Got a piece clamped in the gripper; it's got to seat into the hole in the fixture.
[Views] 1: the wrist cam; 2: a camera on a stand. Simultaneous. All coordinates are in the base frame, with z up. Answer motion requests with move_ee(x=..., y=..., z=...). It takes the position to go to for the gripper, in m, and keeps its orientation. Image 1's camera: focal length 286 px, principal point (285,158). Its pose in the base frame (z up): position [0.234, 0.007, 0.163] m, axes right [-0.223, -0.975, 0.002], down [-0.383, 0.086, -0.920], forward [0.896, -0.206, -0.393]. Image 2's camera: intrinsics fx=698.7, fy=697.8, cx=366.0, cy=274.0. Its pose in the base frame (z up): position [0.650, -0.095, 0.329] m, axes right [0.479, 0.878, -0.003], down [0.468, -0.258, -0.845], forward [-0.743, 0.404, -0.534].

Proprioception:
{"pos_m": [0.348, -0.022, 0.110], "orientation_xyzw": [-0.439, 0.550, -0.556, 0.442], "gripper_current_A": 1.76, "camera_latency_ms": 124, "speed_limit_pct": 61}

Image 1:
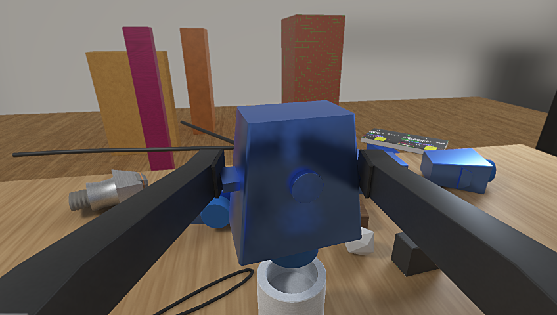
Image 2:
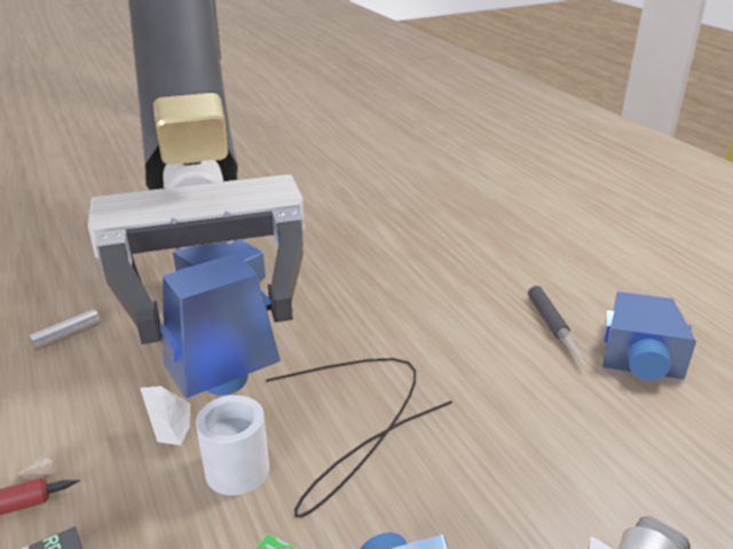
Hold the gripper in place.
move_ee(x=0.348, y=-0.022, z=0.110)
